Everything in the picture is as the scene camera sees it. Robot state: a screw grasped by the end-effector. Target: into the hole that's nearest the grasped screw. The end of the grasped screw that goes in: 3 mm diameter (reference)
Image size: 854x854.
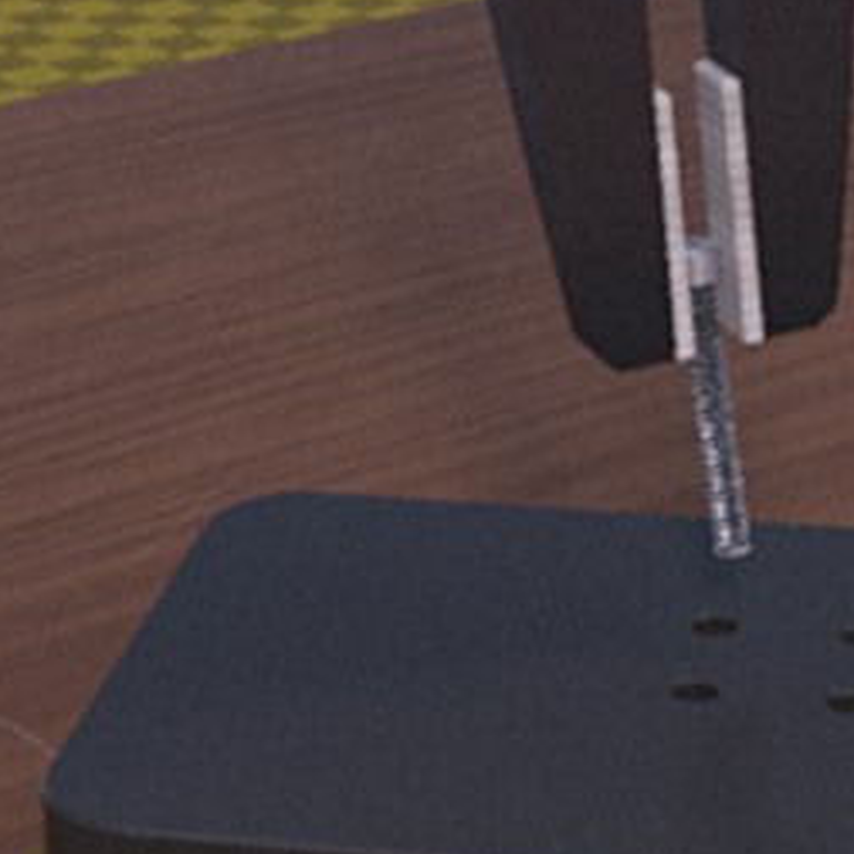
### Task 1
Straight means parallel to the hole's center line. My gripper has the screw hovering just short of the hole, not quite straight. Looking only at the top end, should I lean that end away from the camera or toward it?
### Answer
Toward the camera.
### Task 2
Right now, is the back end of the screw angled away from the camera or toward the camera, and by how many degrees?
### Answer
Away from the camera, 6 degrees
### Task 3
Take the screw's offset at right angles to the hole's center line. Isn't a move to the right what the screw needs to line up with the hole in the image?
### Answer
No
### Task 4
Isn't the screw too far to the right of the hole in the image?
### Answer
Yes
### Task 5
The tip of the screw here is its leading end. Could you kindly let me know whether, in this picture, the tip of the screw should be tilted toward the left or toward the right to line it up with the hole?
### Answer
The tip should be tilted toward the left.
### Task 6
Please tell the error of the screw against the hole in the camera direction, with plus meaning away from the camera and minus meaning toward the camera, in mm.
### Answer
-3.2 mm
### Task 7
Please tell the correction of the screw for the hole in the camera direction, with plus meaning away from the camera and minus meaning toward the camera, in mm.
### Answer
+3.2 mm
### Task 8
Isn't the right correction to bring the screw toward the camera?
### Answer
No
